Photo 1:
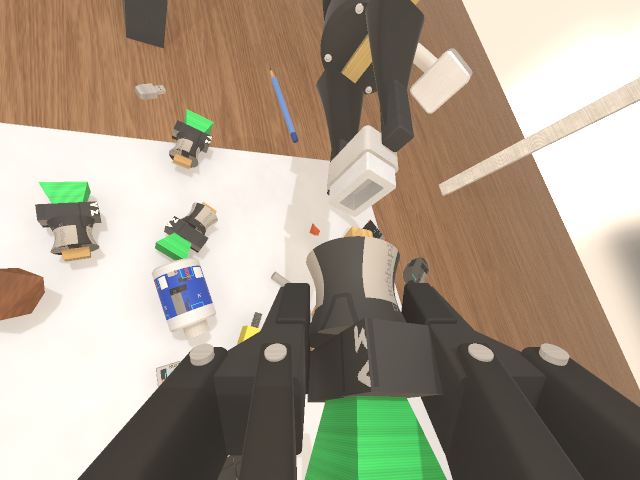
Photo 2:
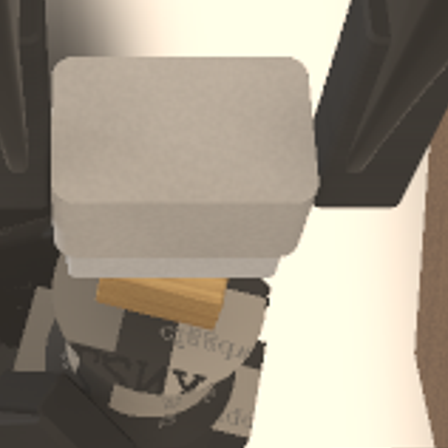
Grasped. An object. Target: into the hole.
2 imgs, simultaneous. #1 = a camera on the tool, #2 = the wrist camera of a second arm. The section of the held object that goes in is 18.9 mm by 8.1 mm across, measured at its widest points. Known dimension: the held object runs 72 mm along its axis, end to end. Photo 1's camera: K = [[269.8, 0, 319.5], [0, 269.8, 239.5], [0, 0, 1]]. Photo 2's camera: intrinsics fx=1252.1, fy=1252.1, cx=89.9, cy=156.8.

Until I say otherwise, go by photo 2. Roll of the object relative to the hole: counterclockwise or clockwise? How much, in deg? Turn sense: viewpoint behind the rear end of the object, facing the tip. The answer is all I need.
Counterclockwise, 13 deg

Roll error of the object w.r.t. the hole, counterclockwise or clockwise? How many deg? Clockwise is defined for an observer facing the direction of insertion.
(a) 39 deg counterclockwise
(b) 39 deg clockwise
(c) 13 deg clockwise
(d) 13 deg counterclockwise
d

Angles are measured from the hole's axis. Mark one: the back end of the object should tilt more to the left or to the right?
right

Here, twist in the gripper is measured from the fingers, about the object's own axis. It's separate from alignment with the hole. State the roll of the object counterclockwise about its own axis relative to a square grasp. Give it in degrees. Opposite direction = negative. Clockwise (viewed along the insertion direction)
-20

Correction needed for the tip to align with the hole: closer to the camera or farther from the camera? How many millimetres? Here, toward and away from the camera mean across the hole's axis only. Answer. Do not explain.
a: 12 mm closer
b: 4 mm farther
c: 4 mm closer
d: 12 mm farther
c

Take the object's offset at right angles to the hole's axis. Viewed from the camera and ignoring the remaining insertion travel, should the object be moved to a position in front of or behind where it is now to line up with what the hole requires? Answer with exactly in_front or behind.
in_front

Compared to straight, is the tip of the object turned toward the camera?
No

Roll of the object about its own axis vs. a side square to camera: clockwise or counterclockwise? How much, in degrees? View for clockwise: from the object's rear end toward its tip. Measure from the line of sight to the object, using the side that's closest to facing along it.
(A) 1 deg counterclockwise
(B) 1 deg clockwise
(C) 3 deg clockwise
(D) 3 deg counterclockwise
C

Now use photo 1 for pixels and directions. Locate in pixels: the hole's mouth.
(360, 195)

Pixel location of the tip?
(350, 241)

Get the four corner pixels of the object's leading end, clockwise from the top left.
(351, 226), (371, 230), (349, 254), (332, 251)

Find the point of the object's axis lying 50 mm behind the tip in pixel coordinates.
(362, 391)

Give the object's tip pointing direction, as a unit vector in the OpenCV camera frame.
[0.00, -0.83, 0.56]

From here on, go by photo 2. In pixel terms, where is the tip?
(166, 267)

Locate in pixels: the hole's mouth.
(170, 221)

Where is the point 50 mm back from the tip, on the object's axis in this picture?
(132, 387)

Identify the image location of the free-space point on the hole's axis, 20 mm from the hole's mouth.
(162, 279)

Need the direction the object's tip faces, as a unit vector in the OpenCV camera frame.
[0.07, -0.52, -0.85]

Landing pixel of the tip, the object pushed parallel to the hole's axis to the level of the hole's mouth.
(176, 195)

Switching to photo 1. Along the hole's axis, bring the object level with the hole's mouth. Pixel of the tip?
(352, 193)
